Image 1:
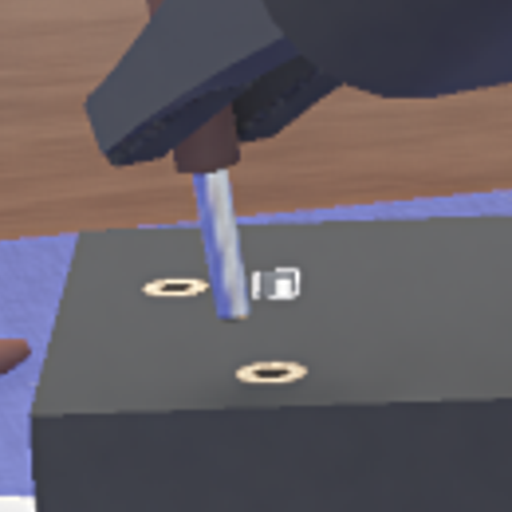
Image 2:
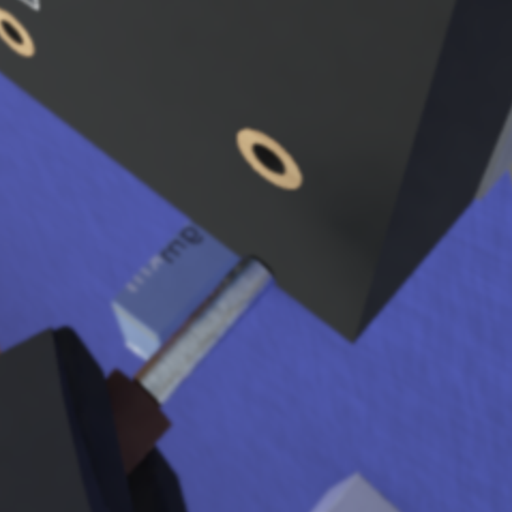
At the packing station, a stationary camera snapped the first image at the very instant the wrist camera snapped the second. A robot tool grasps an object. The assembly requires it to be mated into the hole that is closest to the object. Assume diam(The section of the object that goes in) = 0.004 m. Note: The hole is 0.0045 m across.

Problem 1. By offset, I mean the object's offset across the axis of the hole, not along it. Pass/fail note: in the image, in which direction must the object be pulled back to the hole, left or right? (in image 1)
Right
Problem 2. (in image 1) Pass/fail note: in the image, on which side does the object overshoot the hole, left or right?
Left
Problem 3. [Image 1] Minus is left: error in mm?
-4 mm
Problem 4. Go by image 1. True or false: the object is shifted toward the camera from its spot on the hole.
True
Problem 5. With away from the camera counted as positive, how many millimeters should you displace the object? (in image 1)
6 mm
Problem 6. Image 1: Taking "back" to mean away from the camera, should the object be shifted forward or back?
back
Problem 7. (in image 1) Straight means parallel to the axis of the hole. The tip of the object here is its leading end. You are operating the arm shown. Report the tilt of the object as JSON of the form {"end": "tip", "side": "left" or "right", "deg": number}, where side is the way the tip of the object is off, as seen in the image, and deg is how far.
{"end": "tip", "side": "right", "deg": 7}
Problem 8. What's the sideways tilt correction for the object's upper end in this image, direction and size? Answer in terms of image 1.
Right, 7°
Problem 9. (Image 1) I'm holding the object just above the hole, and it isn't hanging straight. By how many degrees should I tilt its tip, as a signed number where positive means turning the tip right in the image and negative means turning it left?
-7°
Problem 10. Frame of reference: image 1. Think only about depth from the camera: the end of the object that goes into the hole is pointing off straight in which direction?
Toward the camera
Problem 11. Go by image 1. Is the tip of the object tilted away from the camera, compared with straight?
No
